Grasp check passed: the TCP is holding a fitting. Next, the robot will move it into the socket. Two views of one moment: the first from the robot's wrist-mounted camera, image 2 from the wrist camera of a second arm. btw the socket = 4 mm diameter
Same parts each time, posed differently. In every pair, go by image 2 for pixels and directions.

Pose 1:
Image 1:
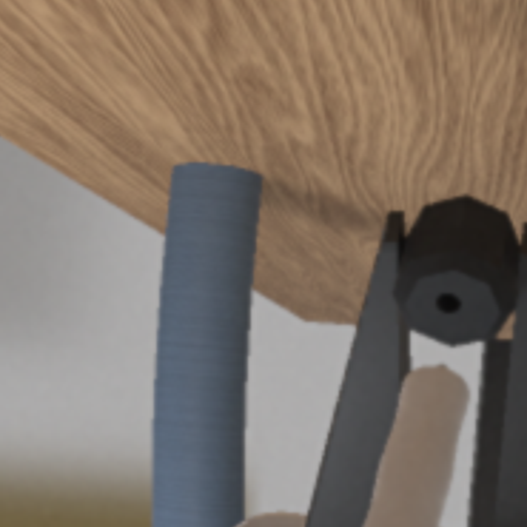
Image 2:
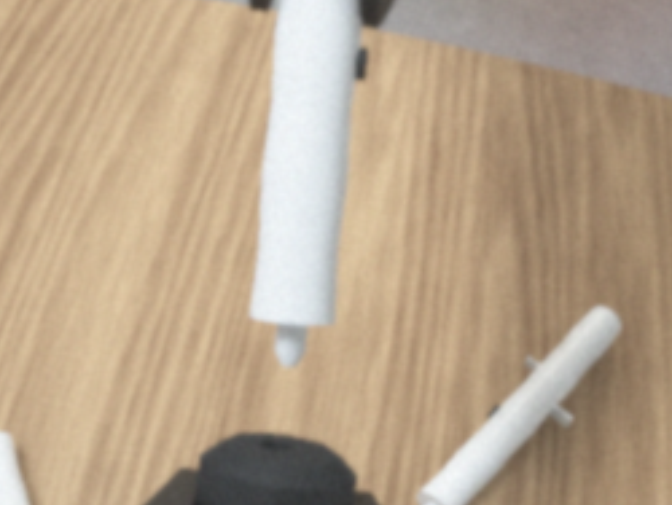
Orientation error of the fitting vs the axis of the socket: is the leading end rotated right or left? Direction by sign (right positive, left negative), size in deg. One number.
3
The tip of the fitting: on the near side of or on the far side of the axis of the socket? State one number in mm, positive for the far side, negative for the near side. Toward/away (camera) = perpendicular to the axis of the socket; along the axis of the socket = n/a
-4

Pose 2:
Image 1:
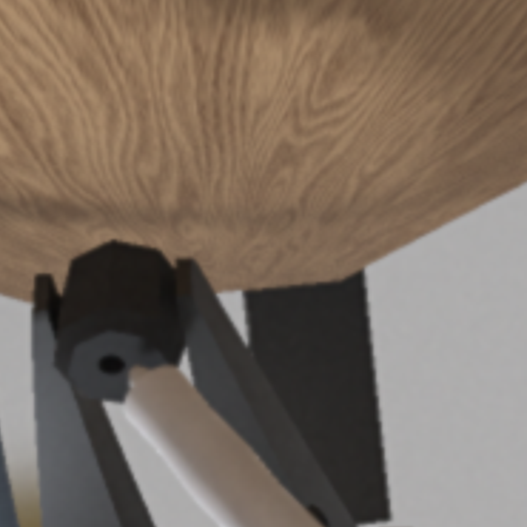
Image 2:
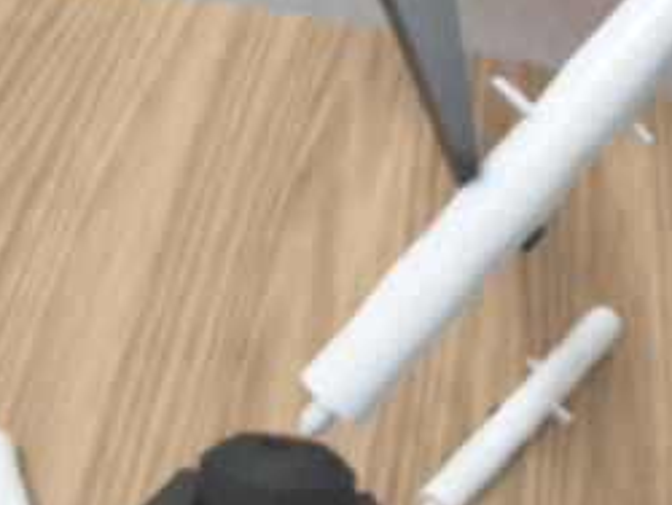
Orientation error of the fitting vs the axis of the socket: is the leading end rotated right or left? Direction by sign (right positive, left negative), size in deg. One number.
-32
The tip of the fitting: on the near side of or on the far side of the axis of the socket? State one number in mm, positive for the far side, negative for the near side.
0

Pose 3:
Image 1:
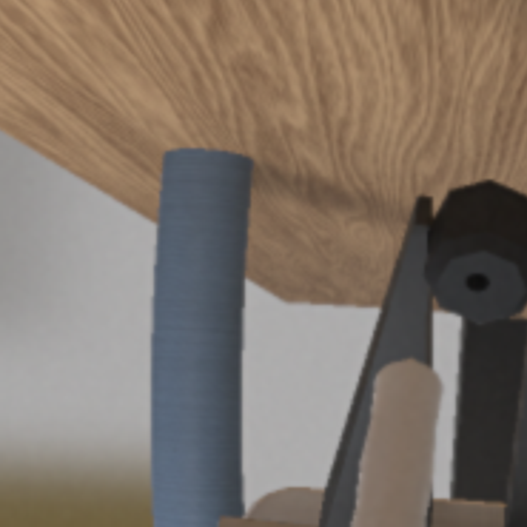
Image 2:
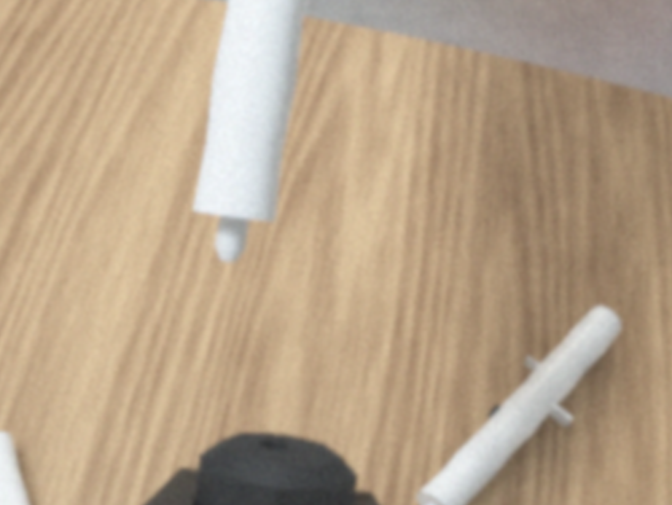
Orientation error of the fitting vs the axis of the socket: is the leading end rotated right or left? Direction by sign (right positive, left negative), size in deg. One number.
-1
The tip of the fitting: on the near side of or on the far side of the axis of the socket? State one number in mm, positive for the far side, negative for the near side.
1

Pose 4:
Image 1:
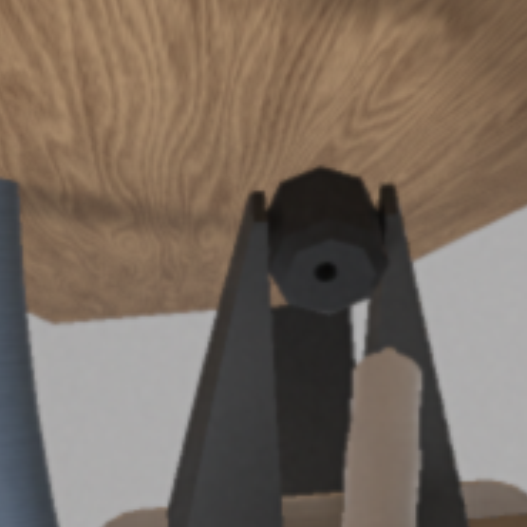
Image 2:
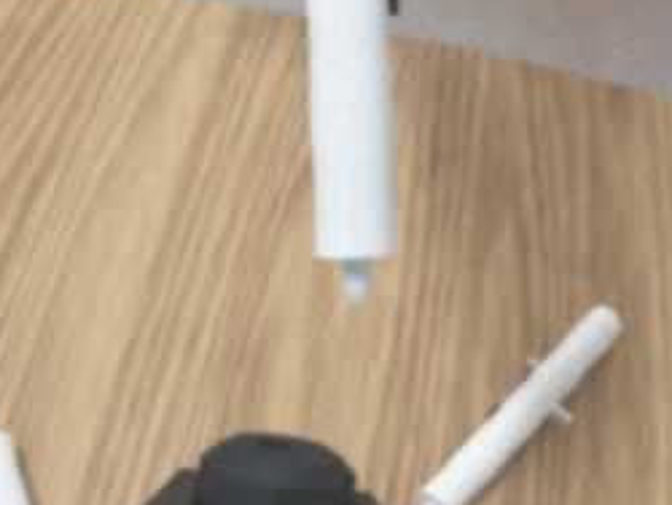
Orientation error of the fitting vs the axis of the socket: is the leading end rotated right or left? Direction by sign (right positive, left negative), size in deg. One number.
10
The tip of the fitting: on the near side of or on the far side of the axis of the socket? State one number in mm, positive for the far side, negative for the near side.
0

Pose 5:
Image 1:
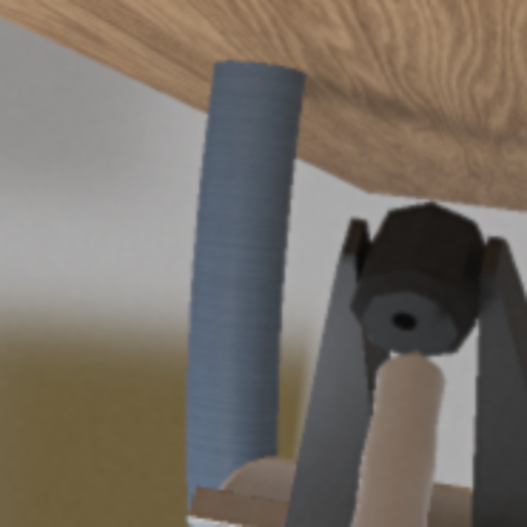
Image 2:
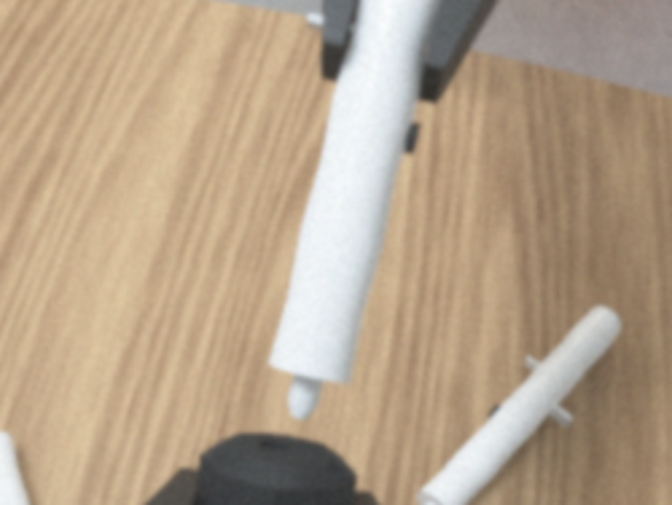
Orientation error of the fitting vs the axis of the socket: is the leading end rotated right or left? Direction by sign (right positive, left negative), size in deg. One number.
-6
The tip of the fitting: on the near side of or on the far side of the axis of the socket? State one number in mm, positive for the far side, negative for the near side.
-2

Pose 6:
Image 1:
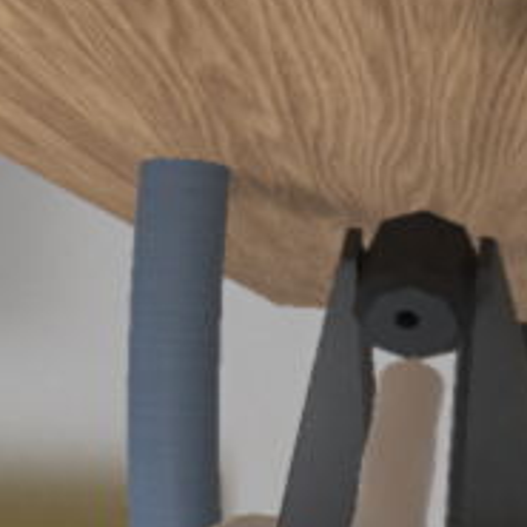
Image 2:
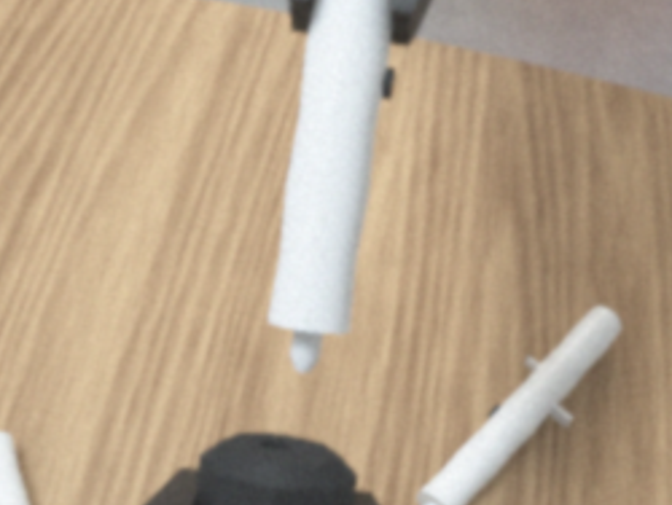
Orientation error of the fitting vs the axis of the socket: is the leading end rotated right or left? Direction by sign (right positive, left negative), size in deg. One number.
0
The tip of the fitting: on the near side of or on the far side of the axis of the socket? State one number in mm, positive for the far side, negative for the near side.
0
